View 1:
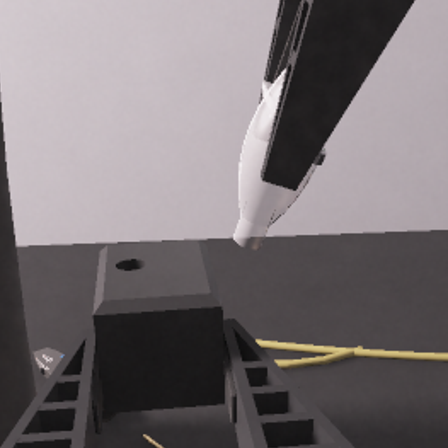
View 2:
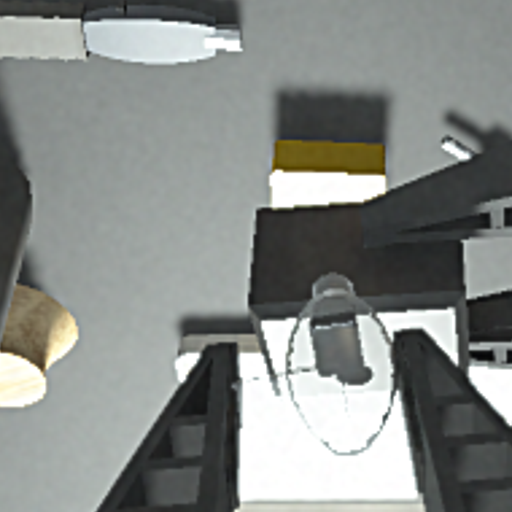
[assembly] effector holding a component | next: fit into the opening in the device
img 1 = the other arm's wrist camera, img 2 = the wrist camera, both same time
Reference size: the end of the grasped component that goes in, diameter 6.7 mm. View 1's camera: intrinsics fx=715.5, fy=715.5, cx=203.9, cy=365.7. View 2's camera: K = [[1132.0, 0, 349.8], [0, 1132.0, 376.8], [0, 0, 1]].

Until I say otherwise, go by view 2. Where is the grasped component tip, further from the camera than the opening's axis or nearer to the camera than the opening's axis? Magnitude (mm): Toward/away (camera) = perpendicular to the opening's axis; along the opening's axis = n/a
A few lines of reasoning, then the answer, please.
View 2: tip at (332, 291), opening at (354, 374)
View 1: tip at (246, 242), opening at (130, 264)
Let g be the gap along the axis, d the offset away from view 2's camera, and s the offset to the right in view 2
s ≈ -4.0 mm
In view 2 it looks -13.5 mm out along the axis: 0.79 g + 0.61 d + 0.01 s = -13.5
In view 1 it looks 26.7 mm across the axis (right is positive): -0.99 d - 0.17 s = 26.7
Solving: g = 3.3 mm, d = -26.3 mm
So: 26.3 mm nearer

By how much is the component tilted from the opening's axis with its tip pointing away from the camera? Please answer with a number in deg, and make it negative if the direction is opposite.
+20

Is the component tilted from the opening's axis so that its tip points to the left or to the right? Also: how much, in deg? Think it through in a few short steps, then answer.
Tip at (332, 291)
30 mm back along its center line: (343, 392)
If it were straight, that would be at (327, 443)
The difference has a component of 15.3 px to the right
At about 6.96 px/mm, that's 15.3 / 6.96 = 2.2 mm
Its tail end leans asin(2.2 / 30) = 4° that way, so its tip points to the left
So: 4° left
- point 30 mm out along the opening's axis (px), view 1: (118, 128)
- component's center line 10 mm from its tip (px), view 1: (261, 202)
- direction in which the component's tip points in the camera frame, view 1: [-0.30, 0.78, 0.55]
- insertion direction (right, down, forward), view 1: [0.04, 0.87, 0.49]
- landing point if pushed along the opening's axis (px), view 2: (333, 275)
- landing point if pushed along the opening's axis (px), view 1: (247, 256)

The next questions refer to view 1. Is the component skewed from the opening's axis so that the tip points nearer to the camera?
no
